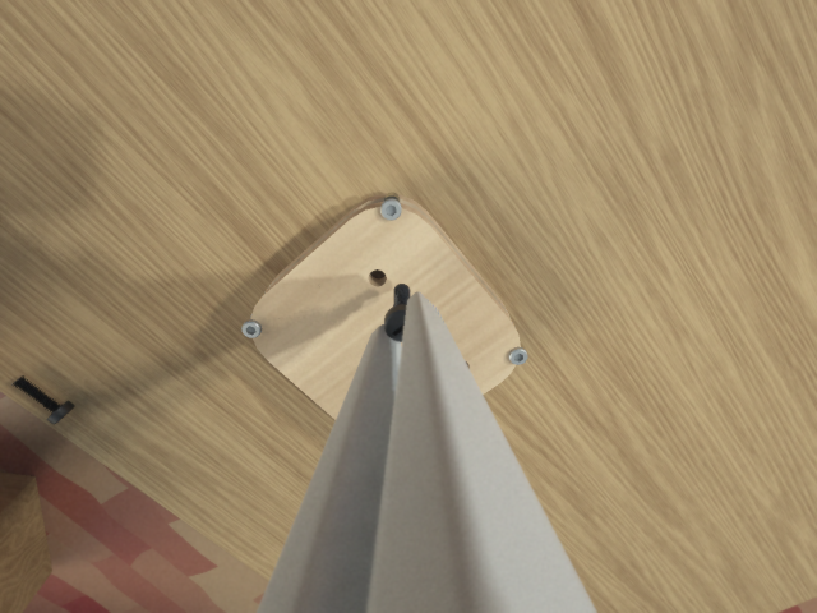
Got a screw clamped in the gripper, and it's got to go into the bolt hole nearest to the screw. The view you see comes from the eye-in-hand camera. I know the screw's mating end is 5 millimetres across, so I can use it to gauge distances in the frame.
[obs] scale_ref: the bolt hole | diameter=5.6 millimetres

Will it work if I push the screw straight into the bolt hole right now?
Not yet. Tilt the screw's back end 3° to the near side, pivoting on its tip. Move the screw 7.6 mm left. Then slide it straight in.
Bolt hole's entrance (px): (377, 278)
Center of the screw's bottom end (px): (401, 290)
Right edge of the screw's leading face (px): (410, 291)
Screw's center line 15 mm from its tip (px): (402, 315)
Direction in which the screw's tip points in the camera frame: [-0.02, -0.46, 0.89]
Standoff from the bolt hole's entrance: 7.9 mm
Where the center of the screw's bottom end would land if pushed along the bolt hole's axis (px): (401, 280)
